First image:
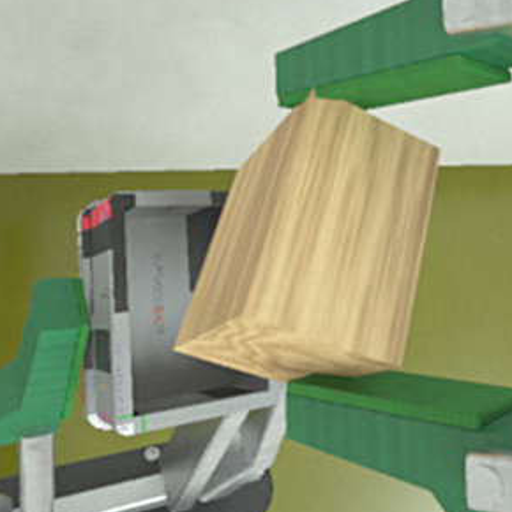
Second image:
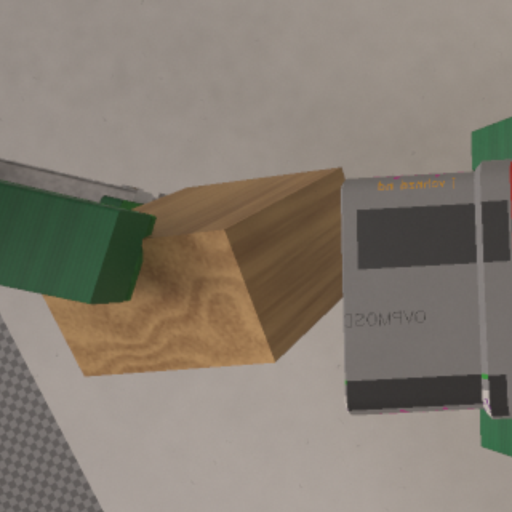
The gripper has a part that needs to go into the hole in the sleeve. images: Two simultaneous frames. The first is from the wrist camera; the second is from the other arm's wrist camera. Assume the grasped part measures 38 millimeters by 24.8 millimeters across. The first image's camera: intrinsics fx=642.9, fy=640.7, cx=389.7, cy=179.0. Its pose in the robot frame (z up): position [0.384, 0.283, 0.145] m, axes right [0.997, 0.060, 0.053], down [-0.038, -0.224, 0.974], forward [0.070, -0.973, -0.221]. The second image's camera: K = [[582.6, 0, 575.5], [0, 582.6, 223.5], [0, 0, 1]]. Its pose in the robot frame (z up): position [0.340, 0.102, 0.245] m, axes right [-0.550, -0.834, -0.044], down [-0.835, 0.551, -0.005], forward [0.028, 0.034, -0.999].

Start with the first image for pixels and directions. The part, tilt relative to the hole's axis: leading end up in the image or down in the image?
Down
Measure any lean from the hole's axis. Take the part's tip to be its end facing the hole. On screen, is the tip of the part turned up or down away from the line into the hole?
down
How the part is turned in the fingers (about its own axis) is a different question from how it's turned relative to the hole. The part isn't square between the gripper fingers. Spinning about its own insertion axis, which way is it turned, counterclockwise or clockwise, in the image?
clockwise
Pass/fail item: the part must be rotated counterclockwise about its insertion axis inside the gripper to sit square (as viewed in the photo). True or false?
True
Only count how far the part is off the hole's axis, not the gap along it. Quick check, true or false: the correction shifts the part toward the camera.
True
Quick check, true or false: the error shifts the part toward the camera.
False
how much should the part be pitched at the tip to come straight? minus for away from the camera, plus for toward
+2.0°
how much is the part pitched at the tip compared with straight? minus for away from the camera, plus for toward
-2.0°
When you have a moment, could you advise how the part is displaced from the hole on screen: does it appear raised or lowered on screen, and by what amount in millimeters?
Raised, 3.9 mm
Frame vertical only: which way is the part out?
Toward the top
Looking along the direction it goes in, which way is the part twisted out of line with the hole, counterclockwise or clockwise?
It's twisted 24.9° clockwise out of line.
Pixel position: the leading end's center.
(266, 274)
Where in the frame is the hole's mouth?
(199, 301)
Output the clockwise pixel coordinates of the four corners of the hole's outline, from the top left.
(124, 206), (256, 203), (269, 390), (132, 417)
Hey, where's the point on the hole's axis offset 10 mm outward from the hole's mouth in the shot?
(215, 300)
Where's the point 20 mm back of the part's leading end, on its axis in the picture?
(305, 250)
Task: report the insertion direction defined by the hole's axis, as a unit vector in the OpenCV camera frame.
[-0.56, 0.18, 0.81]
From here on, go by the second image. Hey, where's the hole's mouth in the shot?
(395, 290)
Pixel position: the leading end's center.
(312, 253)
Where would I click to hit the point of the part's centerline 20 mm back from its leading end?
(222, 262)
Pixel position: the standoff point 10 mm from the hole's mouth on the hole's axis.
(342, 293)
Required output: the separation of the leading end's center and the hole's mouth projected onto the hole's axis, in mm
17.5
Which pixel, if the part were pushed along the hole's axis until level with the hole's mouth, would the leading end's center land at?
(401, 248)
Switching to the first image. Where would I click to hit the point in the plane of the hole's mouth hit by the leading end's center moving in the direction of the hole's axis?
(235, 279)
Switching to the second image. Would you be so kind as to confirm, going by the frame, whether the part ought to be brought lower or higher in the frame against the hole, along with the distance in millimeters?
Lower, 8.0 mm
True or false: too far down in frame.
False
